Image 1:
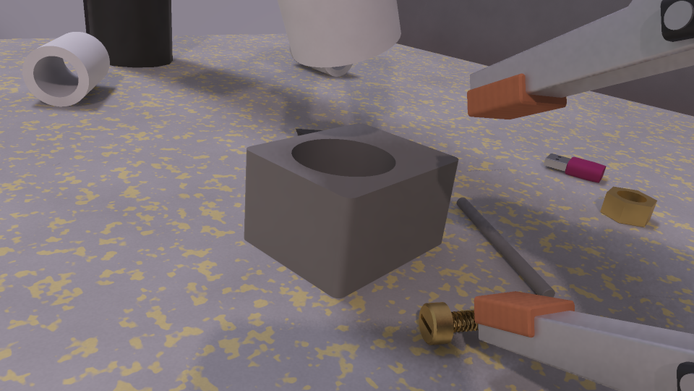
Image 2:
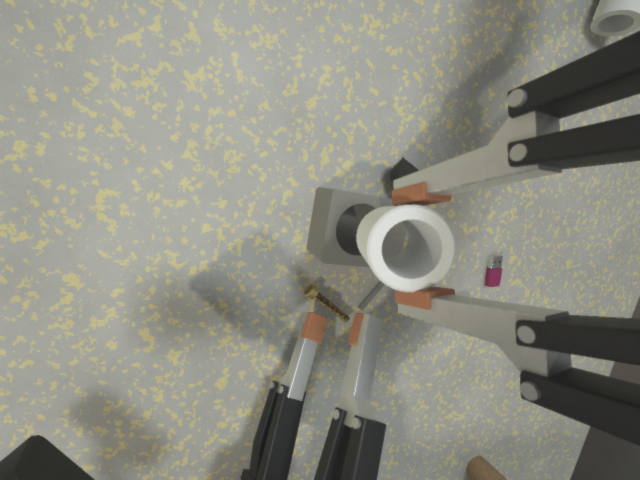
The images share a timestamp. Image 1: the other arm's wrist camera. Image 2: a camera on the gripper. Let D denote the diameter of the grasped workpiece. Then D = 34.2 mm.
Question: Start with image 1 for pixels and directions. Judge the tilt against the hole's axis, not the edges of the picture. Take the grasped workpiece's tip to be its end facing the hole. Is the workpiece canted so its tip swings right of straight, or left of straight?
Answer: Right
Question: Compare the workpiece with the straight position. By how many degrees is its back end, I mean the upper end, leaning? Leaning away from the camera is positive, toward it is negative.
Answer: -14°
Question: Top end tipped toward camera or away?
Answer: toward
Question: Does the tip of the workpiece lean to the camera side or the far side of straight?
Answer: It leans to the far side, by 14°.
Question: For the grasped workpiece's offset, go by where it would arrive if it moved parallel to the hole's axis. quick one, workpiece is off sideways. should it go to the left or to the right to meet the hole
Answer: to the right
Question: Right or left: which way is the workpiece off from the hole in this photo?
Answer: It's off to the left.
